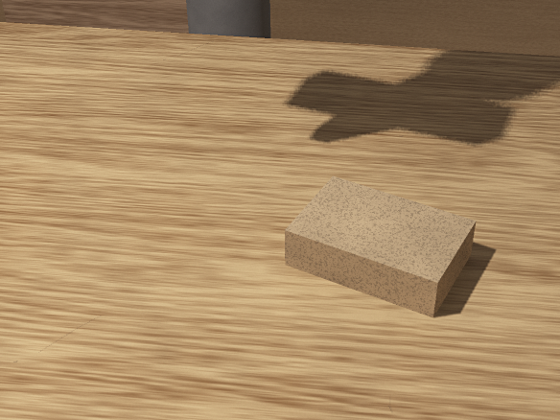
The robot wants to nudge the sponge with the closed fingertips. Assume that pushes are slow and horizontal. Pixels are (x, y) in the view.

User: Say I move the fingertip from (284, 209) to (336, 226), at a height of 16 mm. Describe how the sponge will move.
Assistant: It slides along with almost no turn.
